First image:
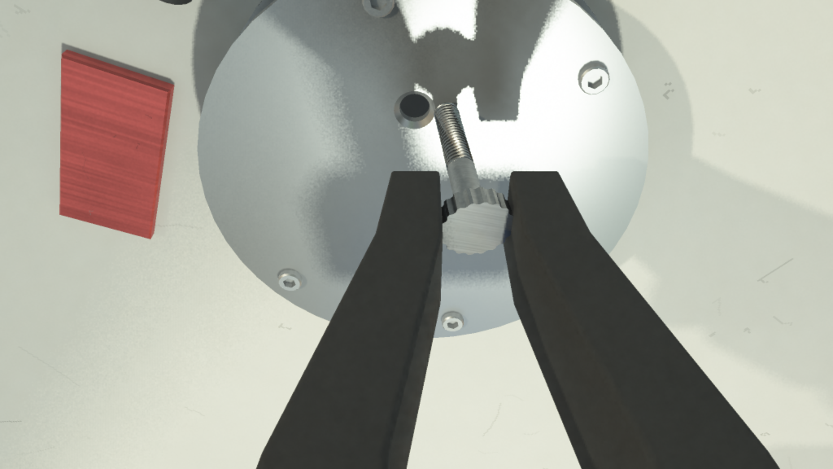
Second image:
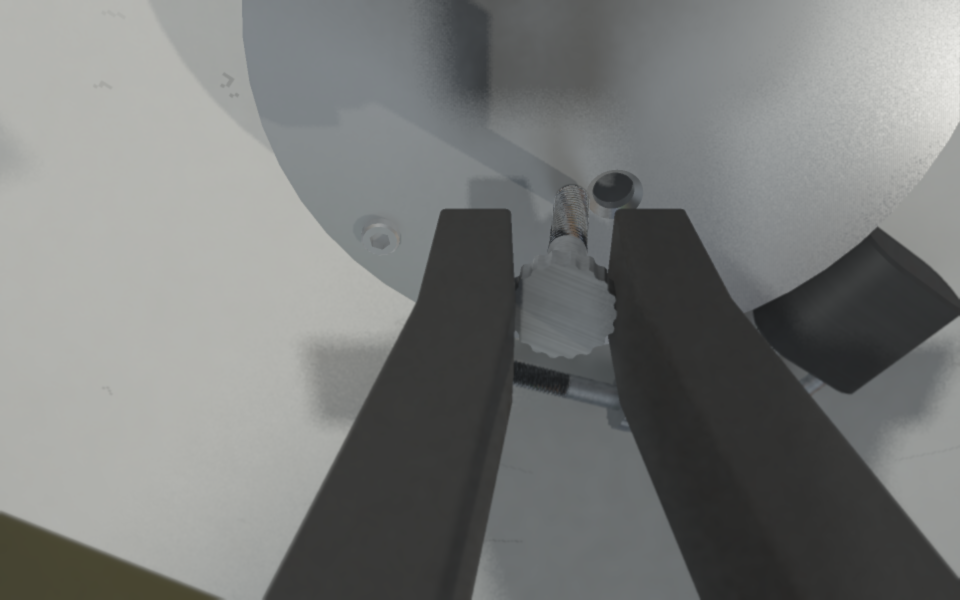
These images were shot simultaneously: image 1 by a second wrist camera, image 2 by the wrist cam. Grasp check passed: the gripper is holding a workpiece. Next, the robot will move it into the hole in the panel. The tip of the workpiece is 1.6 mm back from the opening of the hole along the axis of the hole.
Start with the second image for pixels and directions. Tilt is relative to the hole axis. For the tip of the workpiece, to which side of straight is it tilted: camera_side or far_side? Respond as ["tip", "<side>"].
["tip", "far_side"]
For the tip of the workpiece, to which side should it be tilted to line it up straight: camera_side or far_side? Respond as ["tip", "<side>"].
["tip", "camera_side"]
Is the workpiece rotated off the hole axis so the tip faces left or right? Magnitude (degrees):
Right, 4.9 deg
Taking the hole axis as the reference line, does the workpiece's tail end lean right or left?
Left
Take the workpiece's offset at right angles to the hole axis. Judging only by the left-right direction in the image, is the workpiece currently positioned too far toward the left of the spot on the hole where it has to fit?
Yes
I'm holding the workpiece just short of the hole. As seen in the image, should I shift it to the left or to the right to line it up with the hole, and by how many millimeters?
To the right, 7.1 mm
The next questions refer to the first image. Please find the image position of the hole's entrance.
(414, 110)
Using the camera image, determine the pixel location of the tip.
(446, 112)
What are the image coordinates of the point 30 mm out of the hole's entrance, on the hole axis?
(413, 182)
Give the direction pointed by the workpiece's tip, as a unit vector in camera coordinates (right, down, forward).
[-0.13, -0.73, 0.67]
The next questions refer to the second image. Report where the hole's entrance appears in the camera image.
(614, 194)
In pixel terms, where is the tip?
(571, 201)
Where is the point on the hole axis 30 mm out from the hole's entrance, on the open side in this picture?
(639, 306)
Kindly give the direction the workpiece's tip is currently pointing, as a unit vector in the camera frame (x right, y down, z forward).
[0.13, -0.49, 0.86]
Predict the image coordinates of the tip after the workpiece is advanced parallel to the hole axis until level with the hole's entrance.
(571, 196)
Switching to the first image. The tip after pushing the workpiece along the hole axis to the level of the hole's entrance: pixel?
(446, 109)
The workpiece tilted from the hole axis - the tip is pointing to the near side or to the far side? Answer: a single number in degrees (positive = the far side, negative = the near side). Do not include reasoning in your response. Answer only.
-9.2
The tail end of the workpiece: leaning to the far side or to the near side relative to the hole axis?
Far side
